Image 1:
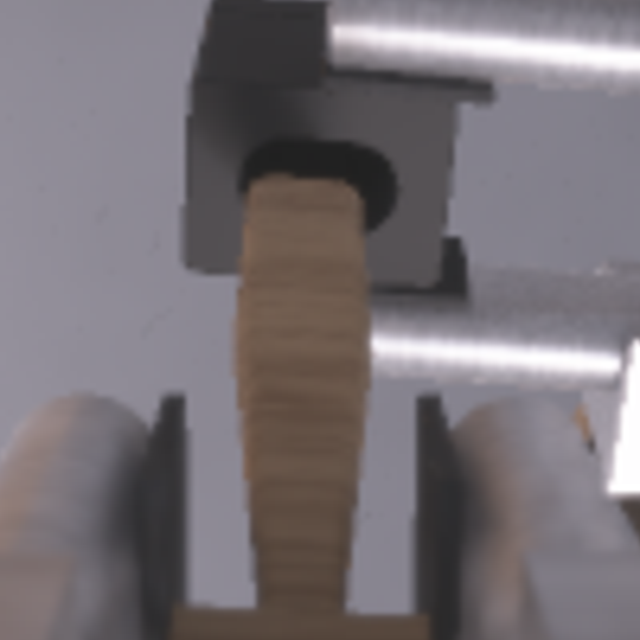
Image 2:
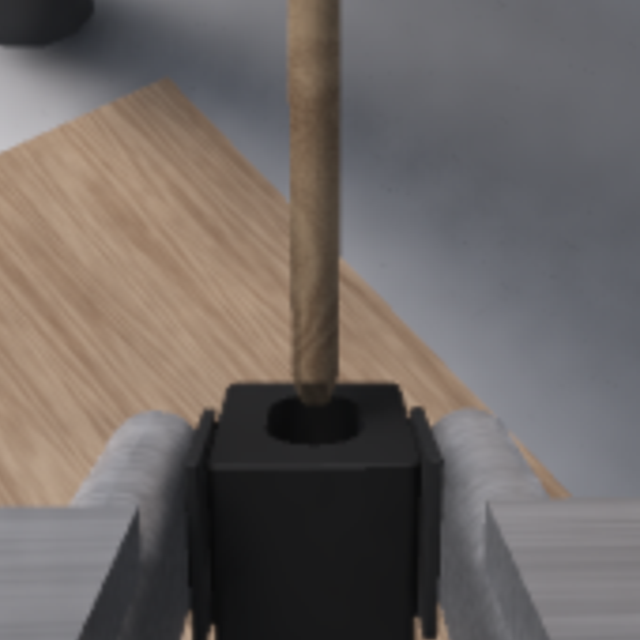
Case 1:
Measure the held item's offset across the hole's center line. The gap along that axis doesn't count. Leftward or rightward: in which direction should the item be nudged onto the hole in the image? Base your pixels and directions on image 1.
Rightward
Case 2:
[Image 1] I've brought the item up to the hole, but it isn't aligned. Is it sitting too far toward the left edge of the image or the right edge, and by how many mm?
The left edge, 2 mm
